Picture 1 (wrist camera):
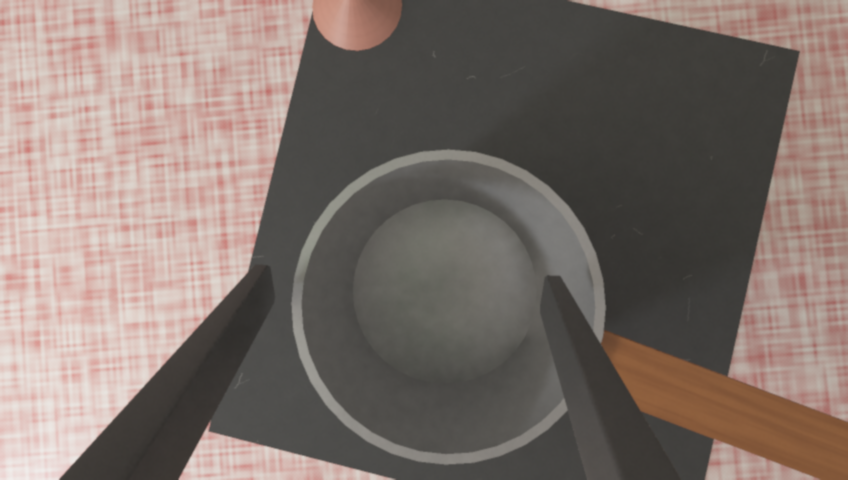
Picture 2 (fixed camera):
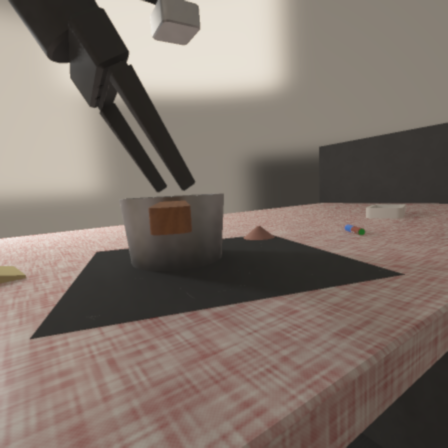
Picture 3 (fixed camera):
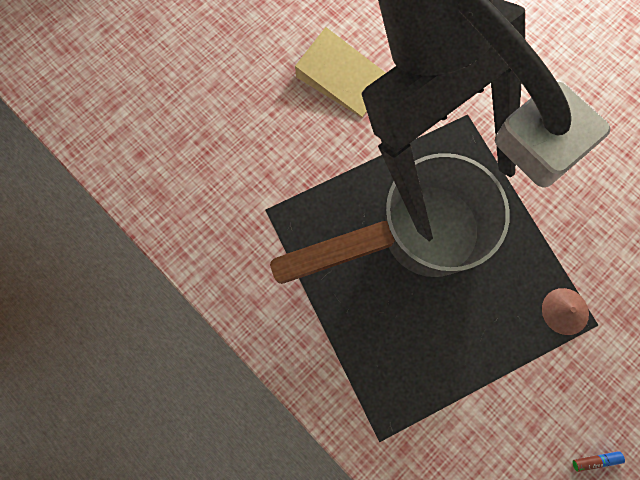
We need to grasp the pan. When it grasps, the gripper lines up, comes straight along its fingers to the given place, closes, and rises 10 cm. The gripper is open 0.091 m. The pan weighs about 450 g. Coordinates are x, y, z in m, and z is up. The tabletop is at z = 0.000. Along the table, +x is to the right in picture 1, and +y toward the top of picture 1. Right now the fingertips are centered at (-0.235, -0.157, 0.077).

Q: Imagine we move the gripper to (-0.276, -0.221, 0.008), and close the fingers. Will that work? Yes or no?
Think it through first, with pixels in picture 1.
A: Open fingertips: (239, 406) and (426, 415)
Their height above the table: 0.008 m
Way in: clear.
Between the pads: nothing. They close 0.005 m to the side of it.
Answer: No

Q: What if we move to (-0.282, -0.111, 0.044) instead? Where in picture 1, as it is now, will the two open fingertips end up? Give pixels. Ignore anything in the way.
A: (189, 168) and (408, 175)

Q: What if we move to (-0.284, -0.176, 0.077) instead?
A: (130, 338) and (395, 349)
